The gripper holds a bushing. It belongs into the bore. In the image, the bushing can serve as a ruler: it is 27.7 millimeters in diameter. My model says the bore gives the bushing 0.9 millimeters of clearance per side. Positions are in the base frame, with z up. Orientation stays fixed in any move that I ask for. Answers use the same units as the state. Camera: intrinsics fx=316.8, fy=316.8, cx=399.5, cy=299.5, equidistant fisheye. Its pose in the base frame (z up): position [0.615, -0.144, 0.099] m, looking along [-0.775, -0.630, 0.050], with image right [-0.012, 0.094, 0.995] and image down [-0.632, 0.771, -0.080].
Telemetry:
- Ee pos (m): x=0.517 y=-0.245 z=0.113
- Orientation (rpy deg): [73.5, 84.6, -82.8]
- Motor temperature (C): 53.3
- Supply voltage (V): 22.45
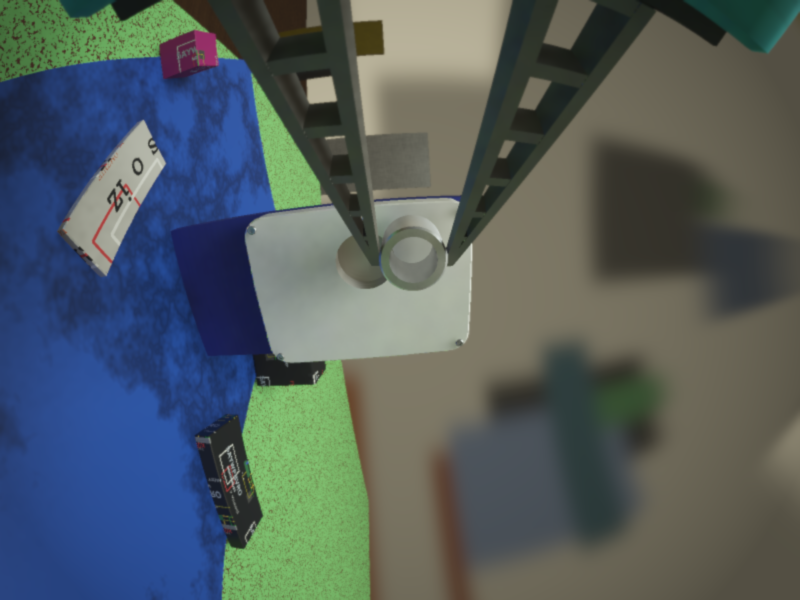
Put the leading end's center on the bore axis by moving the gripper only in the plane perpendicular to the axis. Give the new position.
x=0.509 y=-0.241 z=0.090
